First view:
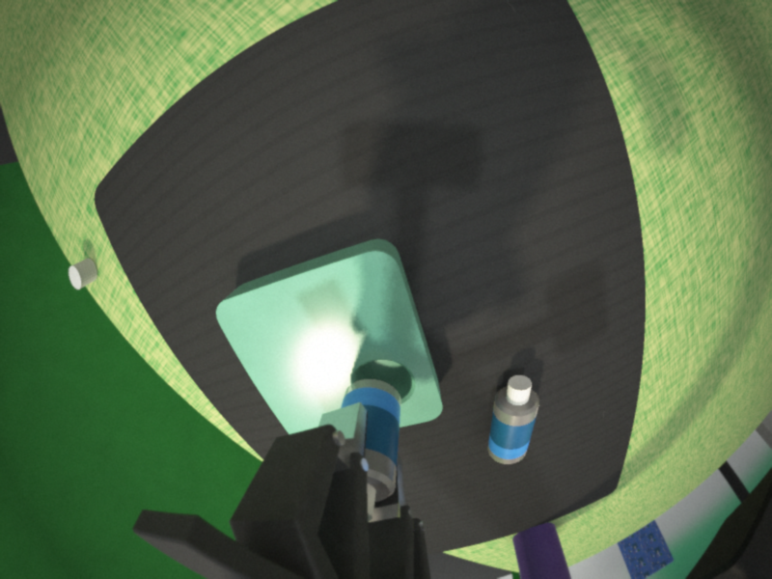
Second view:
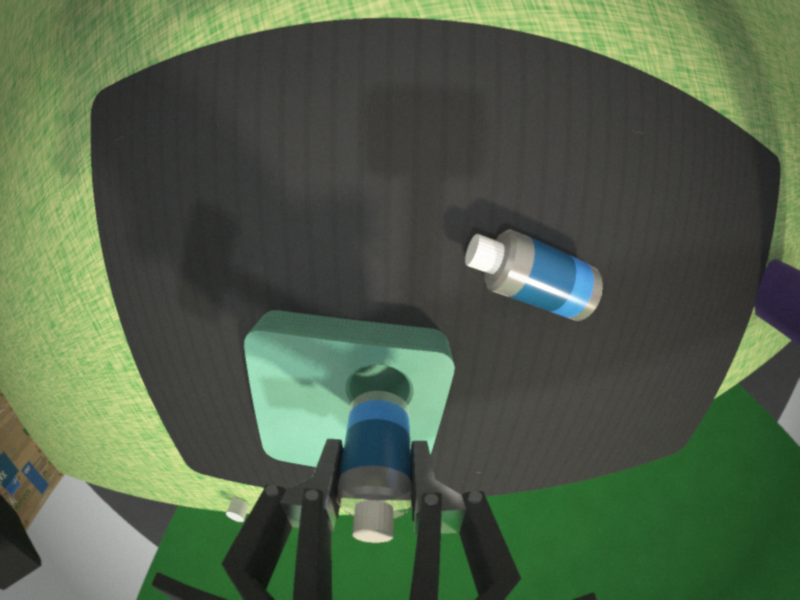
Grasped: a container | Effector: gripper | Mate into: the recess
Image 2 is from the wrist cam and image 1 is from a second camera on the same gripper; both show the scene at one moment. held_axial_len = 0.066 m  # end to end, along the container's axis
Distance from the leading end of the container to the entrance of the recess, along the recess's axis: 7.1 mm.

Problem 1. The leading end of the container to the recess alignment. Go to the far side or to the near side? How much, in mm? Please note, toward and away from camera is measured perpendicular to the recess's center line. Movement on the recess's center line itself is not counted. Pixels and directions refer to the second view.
near side, 5 mm
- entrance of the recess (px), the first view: [382, 385]
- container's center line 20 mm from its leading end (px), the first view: [367, 426]
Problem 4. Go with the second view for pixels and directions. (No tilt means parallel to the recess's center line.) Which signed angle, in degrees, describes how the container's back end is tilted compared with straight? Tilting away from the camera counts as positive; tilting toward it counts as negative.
+3°
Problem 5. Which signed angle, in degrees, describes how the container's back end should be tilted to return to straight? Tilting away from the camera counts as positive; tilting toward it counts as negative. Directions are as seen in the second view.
-3°
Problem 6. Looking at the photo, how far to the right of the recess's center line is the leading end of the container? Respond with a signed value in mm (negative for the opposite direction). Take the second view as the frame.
1
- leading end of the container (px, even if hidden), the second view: [379, 409]
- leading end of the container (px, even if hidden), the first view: [372, 397]
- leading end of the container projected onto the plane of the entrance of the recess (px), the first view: [373, 388]
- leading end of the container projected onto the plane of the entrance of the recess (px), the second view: [380, 399]
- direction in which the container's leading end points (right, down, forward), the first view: [0.08, -0.41, 0.91]
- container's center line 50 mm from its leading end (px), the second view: [374, 500]
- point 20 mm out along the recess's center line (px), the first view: [381, 412]
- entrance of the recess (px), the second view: [379, 391]
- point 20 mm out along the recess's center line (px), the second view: [377, 419]
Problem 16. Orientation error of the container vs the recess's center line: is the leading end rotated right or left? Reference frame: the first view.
right
